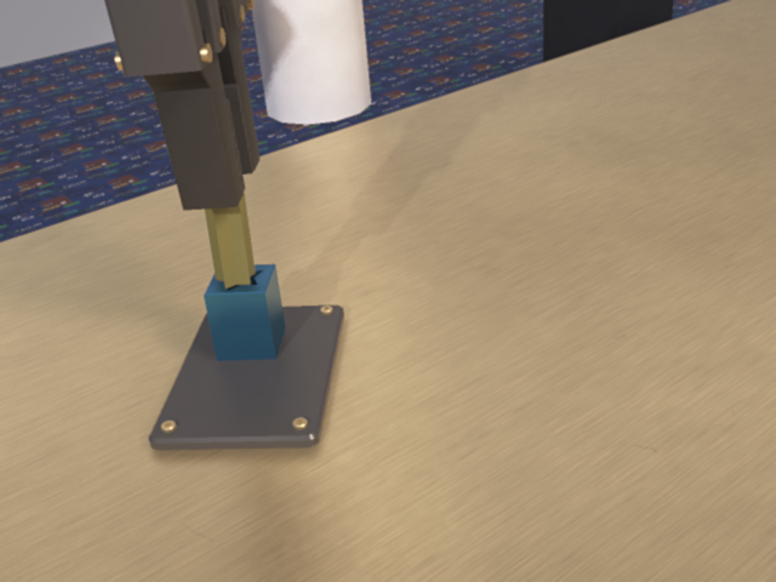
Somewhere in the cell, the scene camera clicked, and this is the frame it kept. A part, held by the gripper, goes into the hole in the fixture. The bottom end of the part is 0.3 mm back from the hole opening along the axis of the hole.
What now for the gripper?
Move the part 0.001 m to the right and 0.001 m further from the camera. Then push it straight in.
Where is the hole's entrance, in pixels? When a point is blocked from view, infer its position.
[240, 278]
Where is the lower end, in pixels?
[236, 280]
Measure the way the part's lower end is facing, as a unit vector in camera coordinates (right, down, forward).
[0.06, 0.89, 0.46]
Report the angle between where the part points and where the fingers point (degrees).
3°
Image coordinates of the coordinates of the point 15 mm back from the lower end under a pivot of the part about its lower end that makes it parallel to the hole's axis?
[228, 236]
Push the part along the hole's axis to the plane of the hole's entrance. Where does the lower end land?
[236, 281]
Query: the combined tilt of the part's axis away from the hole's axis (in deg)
2°
